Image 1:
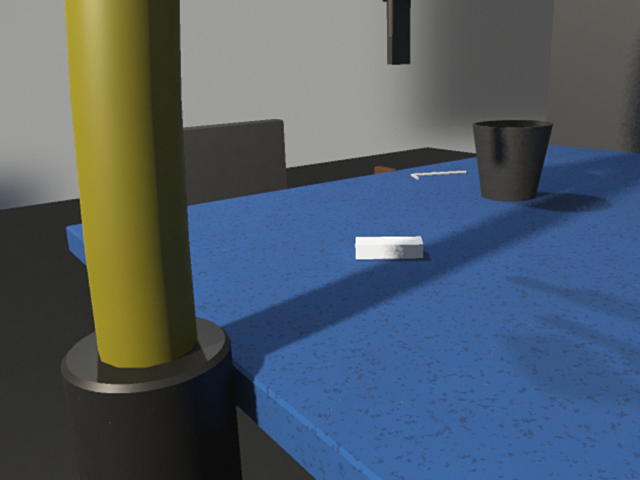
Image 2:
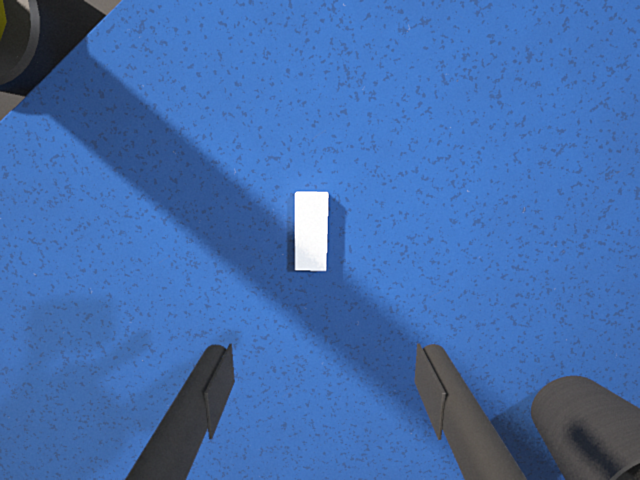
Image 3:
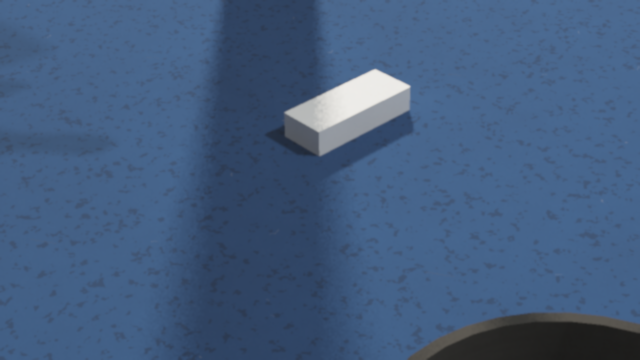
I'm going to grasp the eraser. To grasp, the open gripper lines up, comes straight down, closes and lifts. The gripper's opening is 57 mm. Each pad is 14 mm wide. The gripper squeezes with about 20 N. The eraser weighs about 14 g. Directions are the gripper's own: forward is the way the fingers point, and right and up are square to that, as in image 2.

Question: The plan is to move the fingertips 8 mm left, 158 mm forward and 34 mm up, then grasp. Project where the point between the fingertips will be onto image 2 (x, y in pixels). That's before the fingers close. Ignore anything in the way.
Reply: (312, 197)

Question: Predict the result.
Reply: It's held firmly, and lifts cleanly.

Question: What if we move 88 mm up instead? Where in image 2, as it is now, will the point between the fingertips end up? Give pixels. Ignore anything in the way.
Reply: (322, 51)

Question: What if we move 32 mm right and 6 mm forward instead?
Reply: (420, 351)

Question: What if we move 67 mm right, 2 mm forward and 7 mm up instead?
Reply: (538, 338)

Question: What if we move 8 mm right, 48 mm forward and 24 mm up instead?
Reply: (342, 247)

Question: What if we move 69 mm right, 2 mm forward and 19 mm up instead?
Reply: (552, 303)

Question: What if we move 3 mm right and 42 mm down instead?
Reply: (334, 470)

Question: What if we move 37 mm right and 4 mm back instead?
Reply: (447, 369)

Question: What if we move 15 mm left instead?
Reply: (278, 362)
